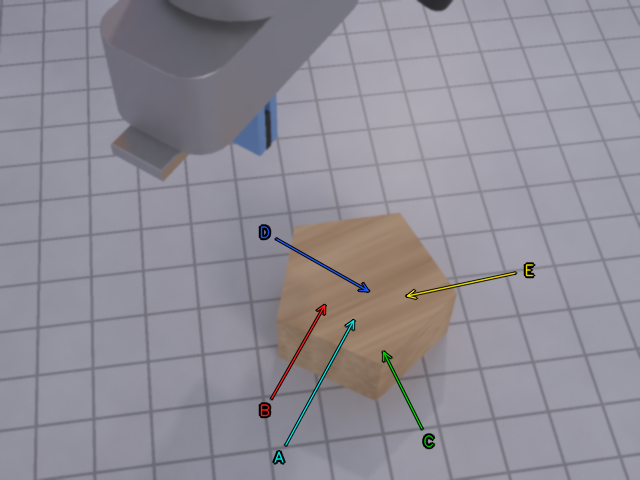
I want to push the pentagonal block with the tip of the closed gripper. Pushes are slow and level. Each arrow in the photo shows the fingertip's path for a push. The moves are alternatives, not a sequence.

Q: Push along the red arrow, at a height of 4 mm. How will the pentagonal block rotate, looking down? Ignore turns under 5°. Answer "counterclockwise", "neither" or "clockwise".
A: clockwise

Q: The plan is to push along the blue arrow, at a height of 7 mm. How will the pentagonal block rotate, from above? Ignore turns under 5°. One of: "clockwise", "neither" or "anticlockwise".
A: clockwise
